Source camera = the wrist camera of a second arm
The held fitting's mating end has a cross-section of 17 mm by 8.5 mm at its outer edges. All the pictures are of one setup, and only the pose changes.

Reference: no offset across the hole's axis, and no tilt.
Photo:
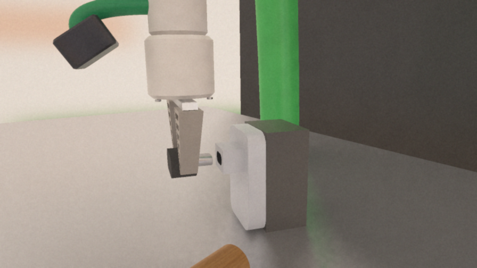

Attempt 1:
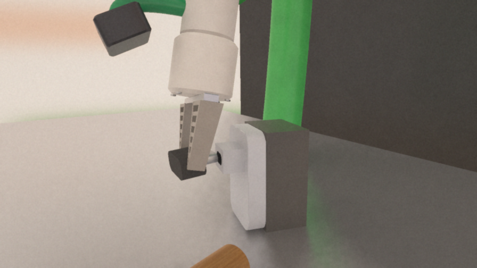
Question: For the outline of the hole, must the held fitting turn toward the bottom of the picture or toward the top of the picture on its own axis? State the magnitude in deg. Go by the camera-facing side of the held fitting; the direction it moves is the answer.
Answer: up, 1°

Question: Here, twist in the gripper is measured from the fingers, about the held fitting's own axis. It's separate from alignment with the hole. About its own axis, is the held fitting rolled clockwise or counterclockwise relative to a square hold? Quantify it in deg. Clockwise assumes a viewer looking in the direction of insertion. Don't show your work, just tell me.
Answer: clockwise, 9°

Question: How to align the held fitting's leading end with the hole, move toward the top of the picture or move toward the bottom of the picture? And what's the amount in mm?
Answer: down, 2.1 mm
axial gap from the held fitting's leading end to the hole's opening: 4.1 mm

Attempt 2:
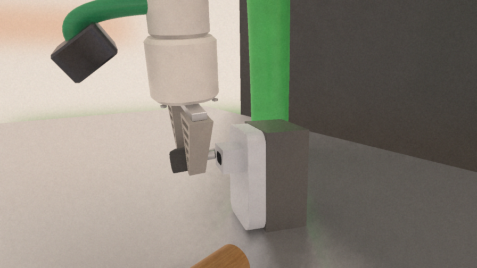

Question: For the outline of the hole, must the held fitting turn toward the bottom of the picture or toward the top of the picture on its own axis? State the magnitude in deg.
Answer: down, 10°

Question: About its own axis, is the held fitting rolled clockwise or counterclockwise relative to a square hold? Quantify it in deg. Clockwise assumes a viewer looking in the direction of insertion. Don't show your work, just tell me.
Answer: counterclockwise, 23°

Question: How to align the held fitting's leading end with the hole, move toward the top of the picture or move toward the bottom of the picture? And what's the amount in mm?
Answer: down, 4.5 mm
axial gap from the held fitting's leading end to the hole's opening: 3.7 mm

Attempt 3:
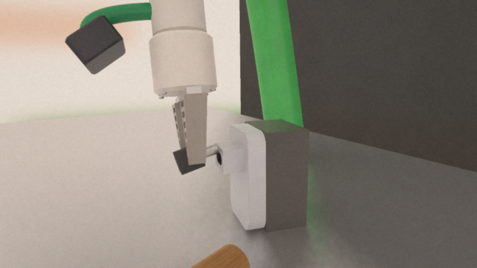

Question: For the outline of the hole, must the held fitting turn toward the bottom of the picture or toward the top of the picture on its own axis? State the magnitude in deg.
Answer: down, 12°

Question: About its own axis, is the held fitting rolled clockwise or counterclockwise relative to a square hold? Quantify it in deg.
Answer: 0°

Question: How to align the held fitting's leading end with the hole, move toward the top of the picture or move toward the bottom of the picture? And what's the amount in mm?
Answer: down, 8.8 mm
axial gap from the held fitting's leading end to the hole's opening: 2.2 mm

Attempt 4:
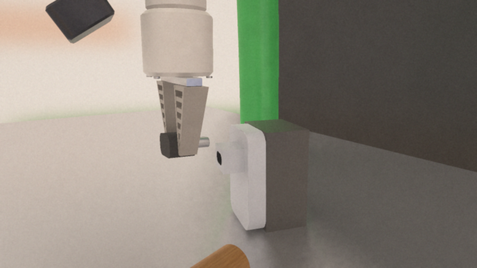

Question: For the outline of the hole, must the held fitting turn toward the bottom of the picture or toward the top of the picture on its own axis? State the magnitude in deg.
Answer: down, 8°

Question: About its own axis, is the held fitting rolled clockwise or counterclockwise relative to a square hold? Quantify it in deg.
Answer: counterclockwise, 8°

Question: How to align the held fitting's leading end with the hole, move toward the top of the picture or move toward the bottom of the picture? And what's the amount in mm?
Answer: down, 15.4 mm
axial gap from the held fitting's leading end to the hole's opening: 11.3 mm

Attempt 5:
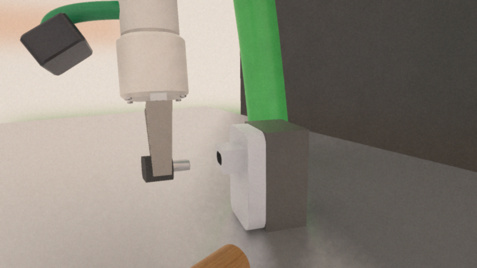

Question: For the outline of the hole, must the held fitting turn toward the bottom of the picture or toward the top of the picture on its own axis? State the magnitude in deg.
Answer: down, 11°

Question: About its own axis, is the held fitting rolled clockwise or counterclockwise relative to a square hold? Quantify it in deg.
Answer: 0°

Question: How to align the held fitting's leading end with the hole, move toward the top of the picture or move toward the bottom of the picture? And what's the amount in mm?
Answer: up, 3.0 mm
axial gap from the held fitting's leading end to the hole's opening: 28.9 mm

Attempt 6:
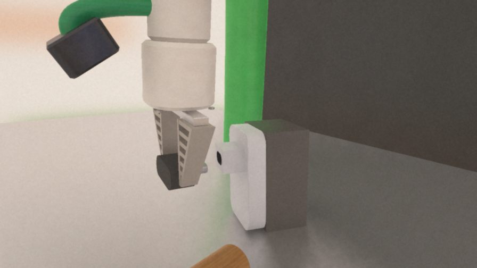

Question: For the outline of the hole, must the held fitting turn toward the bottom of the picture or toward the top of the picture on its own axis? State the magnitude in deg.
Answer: up, 8°

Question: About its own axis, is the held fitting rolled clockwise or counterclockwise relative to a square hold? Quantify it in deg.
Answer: clockwise, 3°

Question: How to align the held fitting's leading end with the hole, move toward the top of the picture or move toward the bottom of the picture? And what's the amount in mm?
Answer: up, 5.7 mm
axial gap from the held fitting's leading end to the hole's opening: 14.5 mm
